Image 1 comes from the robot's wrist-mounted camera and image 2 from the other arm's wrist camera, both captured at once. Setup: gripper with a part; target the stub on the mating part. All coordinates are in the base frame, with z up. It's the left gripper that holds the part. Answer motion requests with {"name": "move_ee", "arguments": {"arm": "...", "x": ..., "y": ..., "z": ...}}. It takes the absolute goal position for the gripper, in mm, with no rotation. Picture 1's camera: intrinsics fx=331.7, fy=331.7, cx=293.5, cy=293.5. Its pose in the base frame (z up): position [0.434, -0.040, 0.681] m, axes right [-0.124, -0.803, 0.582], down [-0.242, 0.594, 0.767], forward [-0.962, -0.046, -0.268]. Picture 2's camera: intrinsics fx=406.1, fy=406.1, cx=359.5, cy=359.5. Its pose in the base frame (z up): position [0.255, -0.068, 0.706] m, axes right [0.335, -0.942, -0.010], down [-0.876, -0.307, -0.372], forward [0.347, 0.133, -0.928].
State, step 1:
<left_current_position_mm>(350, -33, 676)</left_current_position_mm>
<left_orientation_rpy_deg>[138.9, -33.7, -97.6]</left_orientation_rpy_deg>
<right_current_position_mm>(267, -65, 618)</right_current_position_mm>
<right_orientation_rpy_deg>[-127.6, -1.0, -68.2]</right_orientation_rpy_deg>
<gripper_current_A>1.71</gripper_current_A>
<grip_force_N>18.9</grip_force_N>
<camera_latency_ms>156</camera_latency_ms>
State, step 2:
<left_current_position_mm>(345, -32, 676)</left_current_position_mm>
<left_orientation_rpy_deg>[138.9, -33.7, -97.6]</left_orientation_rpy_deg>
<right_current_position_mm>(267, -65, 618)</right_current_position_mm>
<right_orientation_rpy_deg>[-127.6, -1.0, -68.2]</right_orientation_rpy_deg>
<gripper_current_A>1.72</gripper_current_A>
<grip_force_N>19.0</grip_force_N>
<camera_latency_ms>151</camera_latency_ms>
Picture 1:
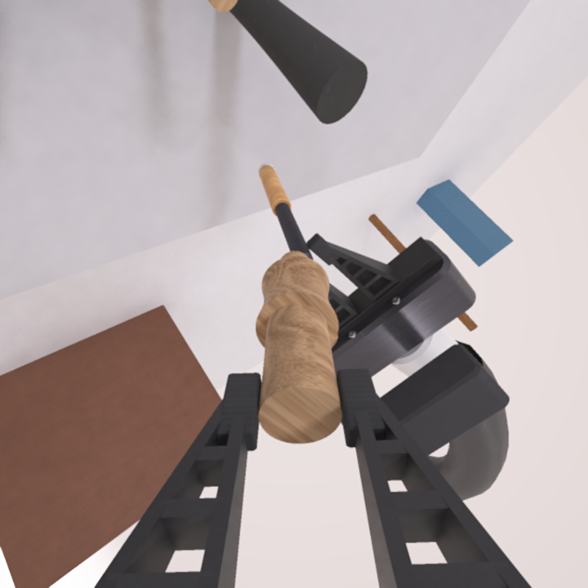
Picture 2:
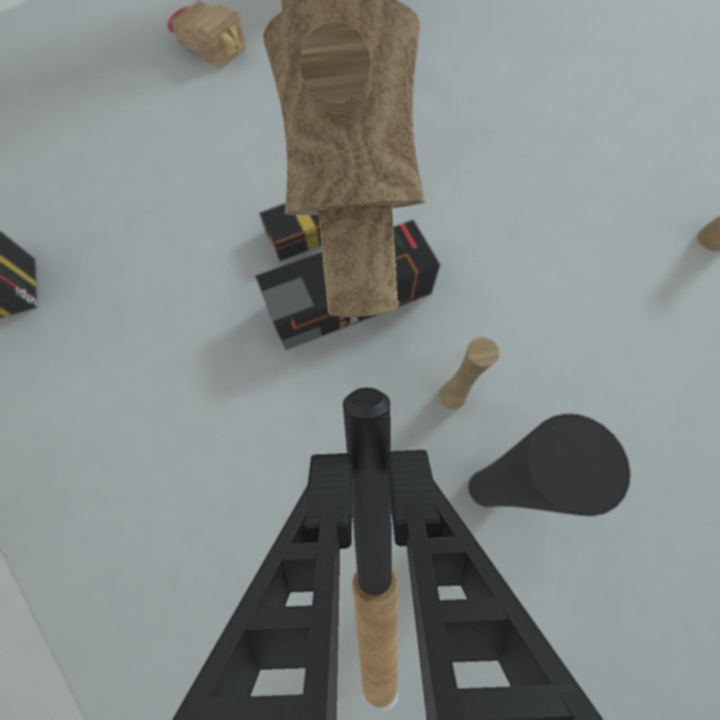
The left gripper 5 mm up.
{"name": "move_ee", "arguments": {"arm": "left", "x": 345, "y": -32, "z": 681}}
